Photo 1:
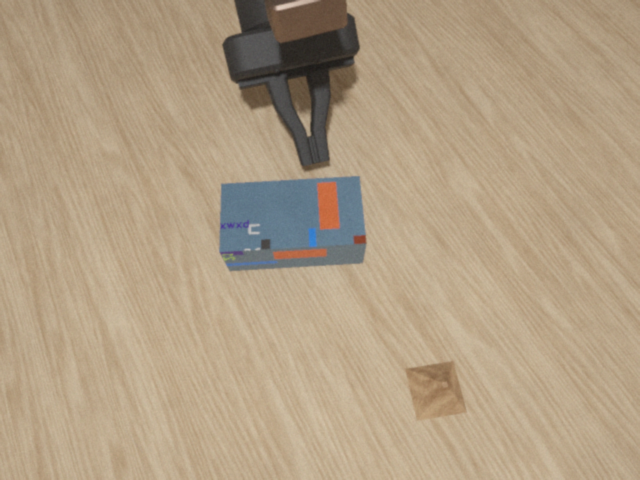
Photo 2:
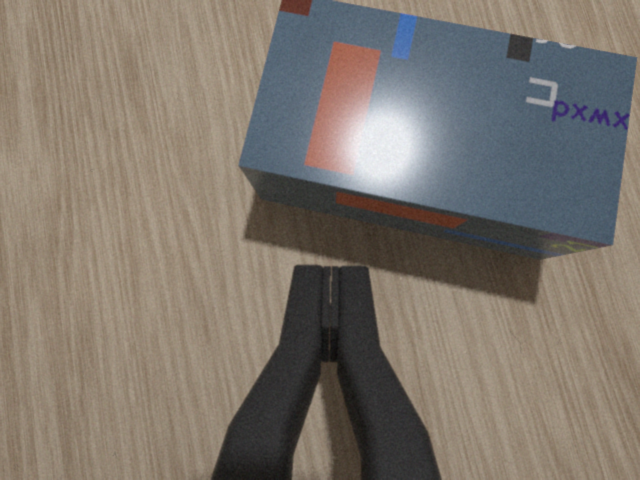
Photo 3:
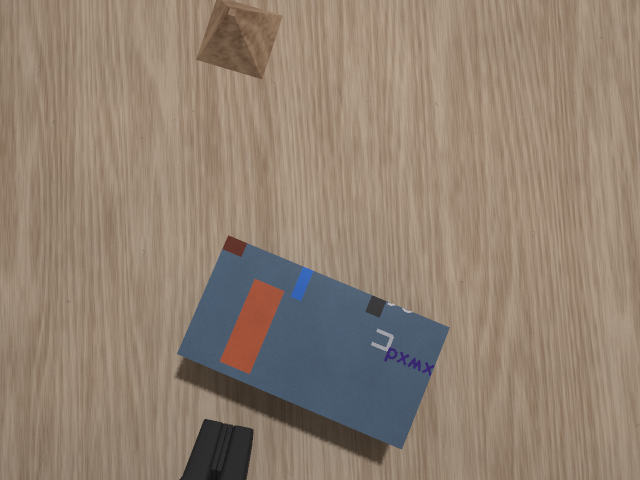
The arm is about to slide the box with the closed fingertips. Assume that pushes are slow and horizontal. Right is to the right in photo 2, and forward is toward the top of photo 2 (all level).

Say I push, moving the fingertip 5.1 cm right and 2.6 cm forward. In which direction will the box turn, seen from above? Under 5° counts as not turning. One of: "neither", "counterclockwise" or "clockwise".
counterclockwise

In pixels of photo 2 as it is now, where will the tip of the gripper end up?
(479, 209)

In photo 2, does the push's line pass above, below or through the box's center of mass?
Below it

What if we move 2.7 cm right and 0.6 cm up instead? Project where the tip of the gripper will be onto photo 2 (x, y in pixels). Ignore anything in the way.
(413, 284)

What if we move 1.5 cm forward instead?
(330, 242)
